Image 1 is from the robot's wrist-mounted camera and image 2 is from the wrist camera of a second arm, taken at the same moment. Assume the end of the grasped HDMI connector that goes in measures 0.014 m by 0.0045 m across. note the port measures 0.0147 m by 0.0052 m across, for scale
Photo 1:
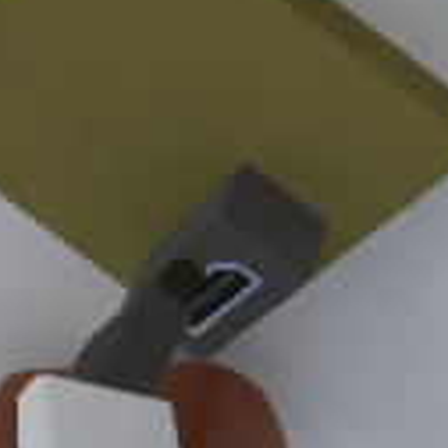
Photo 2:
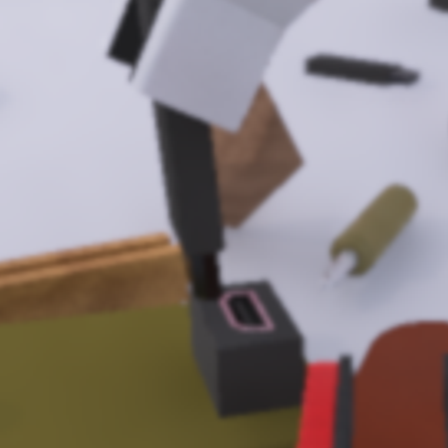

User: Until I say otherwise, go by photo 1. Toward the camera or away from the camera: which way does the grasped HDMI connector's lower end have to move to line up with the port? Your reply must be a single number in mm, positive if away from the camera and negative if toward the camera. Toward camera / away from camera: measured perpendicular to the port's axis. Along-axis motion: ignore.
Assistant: +3.3
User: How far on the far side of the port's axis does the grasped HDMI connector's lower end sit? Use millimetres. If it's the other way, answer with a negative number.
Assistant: -3.3
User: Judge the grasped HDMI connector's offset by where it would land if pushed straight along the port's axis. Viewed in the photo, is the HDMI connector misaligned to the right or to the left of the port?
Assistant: Left
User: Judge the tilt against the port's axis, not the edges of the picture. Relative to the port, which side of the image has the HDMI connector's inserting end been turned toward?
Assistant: Right
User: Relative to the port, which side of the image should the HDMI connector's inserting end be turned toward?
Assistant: Left
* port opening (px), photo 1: [209, 296]
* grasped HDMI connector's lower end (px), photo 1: [164, 286]
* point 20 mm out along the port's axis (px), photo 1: [167, 394]
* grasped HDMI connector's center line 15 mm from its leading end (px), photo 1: [123, 355]
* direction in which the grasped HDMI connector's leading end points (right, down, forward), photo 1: [0.48, -0.55, 0.68]
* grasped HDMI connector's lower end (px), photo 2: [203, 285]
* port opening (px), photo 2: [244, 310]
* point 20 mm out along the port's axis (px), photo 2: [241, 205]
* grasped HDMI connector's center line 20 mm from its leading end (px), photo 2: [188, 176]
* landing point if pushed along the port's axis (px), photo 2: [204, 312]
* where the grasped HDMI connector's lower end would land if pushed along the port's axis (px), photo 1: [175, 263]
